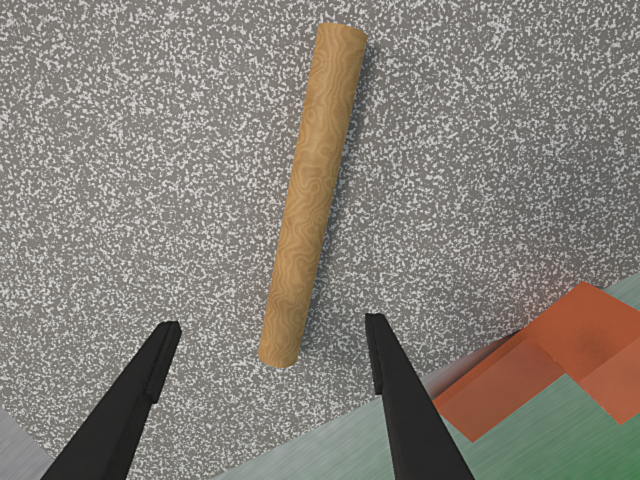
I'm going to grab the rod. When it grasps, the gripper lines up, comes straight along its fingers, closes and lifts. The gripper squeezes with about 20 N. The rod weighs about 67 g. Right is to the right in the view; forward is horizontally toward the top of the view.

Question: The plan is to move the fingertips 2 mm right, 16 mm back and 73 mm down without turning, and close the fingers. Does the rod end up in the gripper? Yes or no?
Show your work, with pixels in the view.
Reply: Open fingertips: (228, 289) and (351, 285)
Their height above the table: 25 mm
Way in: clear.
The fingers overlap it by 3 mm from their tips.
They meet a corner or a slope.
That's too steep for friction to hold.
Answer: No
